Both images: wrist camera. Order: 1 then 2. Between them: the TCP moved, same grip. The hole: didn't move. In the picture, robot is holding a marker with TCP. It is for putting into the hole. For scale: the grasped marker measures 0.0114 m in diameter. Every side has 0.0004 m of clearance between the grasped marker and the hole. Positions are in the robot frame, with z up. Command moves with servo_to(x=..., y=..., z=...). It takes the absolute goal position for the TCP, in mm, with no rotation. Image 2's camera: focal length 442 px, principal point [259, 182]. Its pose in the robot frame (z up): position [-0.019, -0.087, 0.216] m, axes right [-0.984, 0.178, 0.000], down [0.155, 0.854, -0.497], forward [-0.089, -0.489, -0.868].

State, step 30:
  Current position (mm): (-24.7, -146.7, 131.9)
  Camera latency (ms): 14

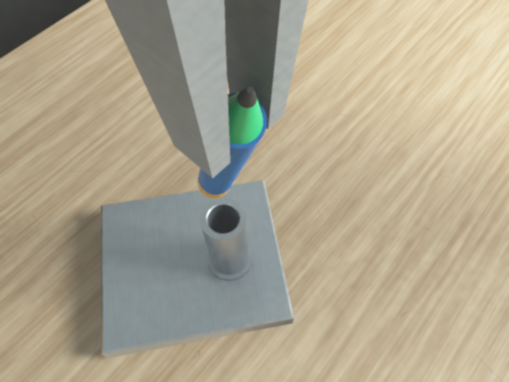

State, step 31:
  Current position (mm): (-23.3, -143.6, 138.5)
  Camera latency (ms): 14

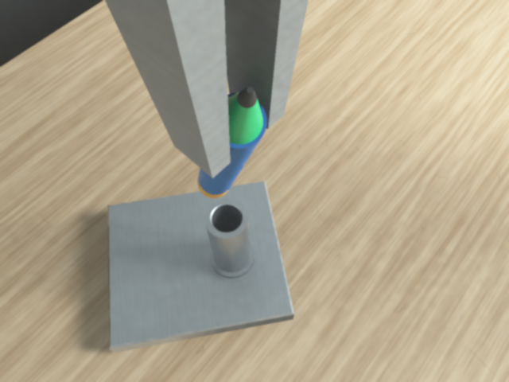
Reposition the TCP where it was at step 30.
servo_to(x=-24.7, y=-146.7, z=131.9)
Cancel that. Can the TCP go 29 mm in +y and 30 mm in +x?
servo_to(x=6.7, y=-114.6, z=138.5)
